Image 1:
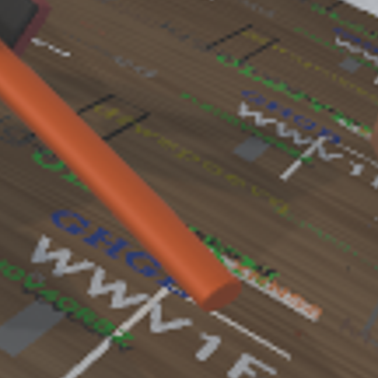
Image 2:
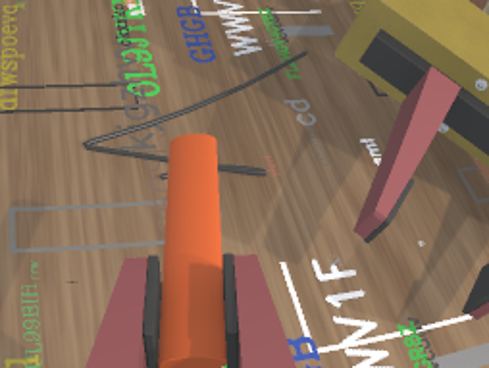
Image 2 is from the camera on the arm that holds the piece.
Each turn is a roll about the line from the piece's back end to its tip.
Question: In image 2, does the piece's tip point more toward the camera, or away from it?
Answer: away

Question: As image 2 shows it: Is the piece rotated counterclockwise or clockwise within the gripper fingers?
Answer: counterclockwise

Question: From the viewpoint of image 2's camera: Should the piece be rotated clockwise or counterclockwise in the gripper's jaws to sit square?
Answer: clockwise
